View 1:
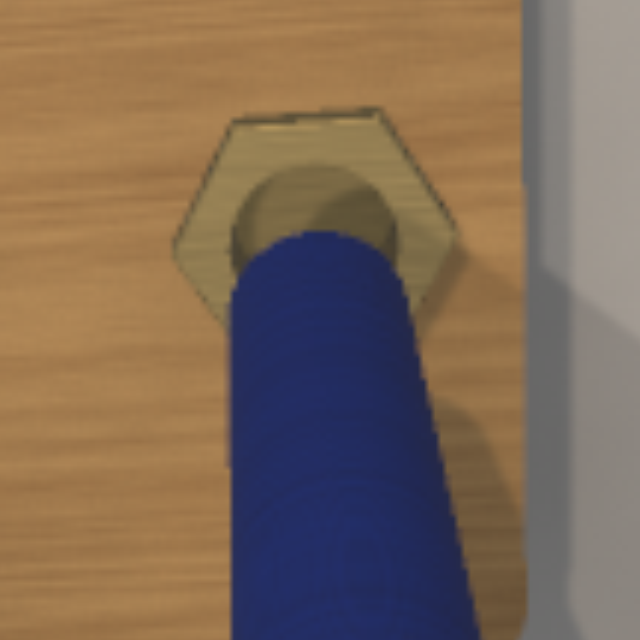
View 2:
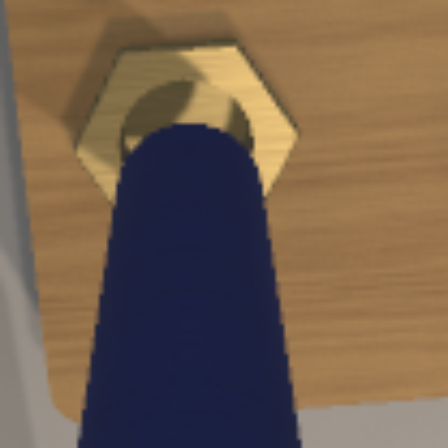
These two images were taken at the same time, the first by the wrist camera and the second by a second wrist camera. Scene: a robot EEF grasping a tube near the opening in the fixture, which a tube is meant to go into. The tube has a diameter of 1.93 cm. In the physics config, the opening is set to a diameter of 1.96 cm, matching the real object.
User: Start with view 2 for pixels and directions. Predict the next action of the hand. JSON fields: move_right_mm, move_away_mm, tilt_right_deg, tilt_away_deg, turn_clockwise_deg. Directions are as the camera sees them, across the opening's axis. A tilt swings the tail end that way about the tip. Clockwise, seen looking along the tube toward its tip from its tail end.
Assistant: {"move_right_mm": 0.0, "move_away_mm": -0.1, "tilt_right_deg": 1, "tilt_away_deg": 0, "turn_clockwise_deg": 0}
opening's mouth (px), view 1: (314, 247)
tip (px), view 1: (318, 318)
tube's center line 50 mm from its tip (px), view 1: (342, 532)
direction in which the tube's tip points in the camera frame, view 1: [0.01, -0.51, 0.86]
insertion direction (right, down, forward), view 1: [0.03, -0.51, 0.86]
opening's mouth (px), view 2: (186, 144)
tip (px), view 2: (189, 192)
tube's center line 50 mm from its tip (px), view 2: (189, 347)
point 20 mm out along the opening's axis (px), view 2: (189, 186)
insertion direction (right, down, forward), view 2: [-0.02, -0.29, 0.96]
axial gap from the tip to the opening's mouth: 22 mm
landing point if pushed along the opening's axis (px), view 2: (186, 145)
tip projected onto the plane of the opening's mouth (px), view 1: (314, 245)
